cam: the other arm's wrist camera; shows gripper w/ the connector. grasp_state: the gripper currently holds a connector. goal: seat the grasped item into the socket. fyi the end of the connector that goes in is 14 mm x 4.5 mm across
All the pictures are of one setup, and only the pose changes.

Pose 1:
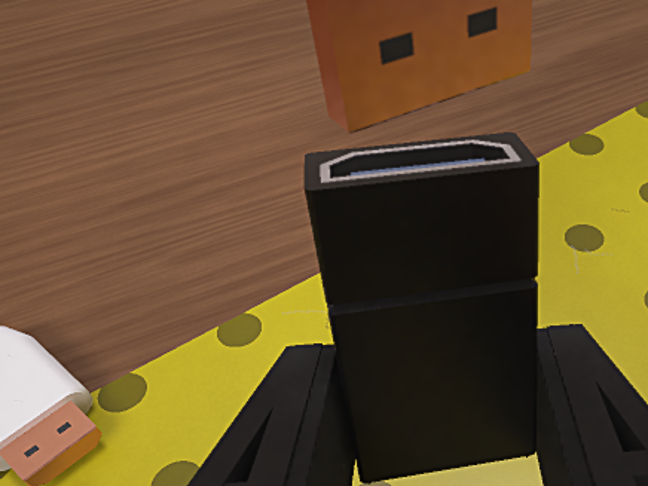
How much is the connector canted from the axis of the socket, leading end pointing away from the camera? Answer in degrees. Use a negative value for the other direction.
11
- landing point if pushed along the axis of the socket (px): (435, 195)

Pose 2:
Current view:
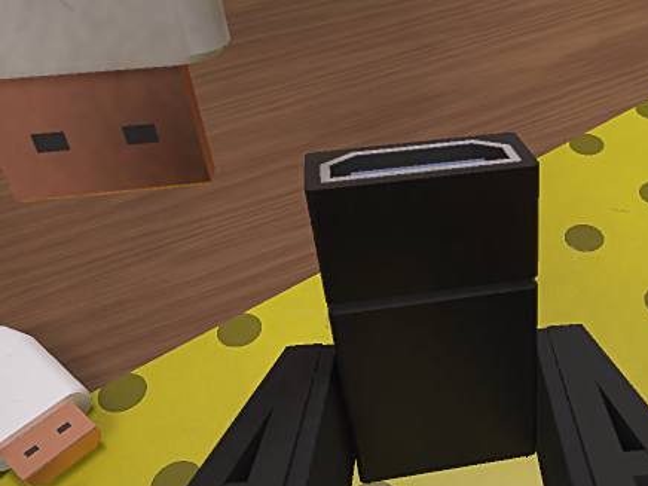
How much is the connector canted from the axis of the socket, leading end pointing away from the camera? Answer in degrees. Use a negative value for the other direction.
2
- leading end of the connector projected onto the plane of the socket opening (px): (124, 187)

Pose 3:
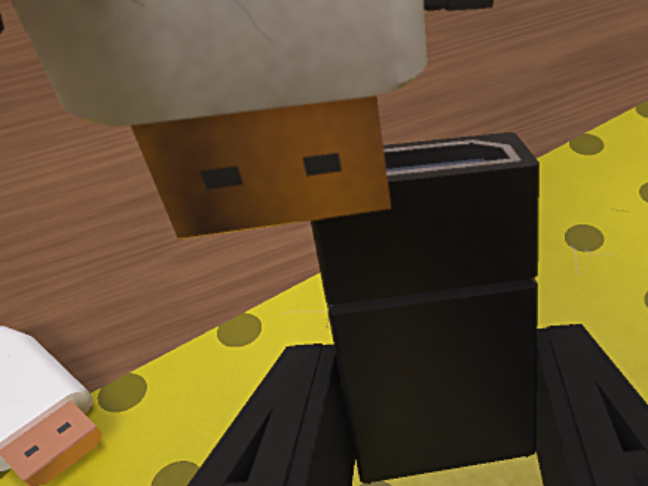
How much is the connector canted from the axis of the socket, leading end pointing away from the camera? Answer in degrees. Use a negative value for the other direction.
13
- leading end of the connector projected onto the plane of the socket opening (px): (288, 217)

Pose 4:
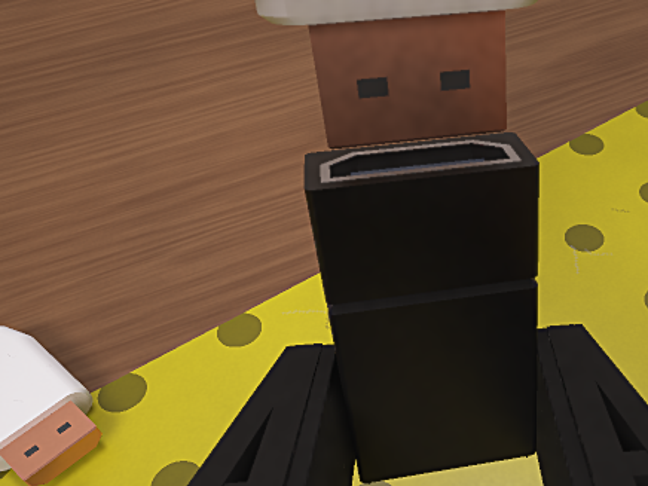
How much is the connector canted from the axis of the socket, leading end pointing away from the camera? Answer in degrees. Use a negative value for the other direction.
0
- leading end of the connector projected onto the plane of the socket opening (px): (418, 158)

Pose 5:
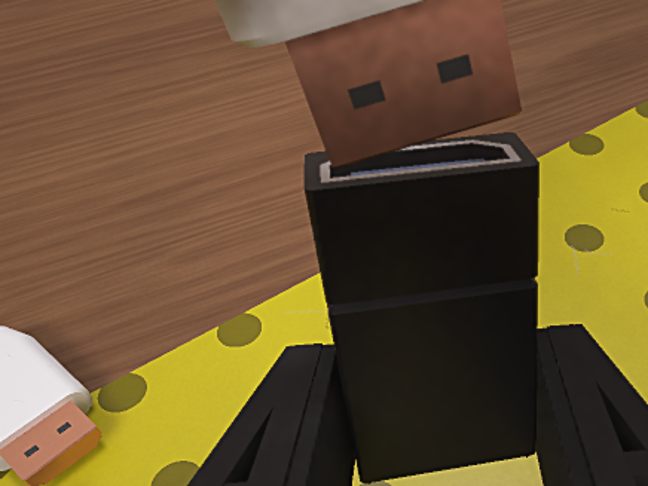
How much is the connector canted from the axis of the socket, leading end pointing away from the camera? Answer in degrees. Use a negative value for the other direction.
1
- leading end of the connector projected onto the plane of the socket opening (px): (428, 180)

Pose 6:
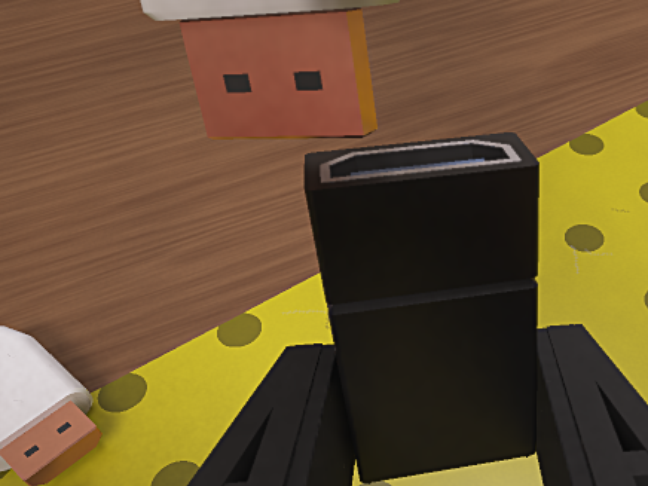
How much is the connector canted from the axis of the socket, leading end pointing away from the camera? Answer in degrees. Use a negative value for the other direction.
-6
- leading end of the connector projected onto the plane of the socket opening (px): (302, 159)

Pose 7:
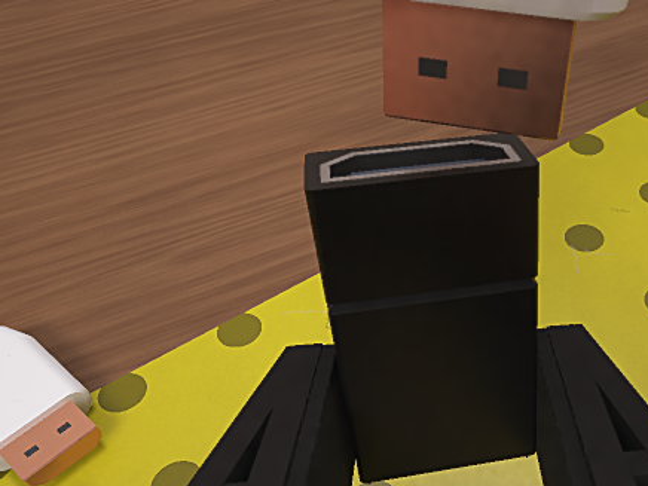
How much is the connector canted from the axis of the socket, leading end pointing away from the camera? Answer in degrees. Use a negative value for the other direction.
4
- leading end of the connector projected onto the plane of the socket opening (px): (476, 152)
